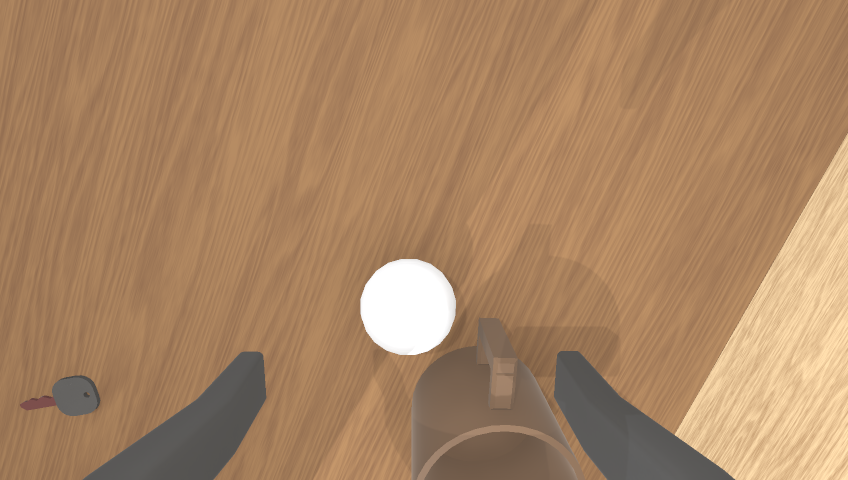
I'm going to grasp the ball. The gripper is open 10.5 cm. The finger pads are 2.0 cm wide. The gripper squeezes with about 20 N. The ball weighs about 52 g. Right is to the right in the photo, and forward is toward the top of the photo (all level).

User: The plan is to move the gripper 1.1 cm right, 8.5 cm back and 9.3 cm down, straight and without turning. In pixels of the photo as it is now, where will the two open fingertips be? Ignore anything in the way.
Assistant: [342, 429] and [518, 428]

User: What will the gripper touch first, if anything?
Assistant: The mug

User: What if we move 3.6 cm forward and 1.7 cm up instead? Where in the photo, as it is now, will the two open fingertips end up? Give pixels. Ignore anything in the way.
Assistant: [238, 297] and [579, 298]

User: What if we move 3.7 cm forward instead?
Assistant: [256, 277] and [561, 278]

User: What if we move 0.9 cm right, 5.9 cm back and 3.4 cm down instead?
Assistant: [317, 456] and [544, 454]

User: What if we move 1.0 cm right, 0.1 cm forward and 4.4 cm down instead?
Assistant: [316, 326] and [547, 326]
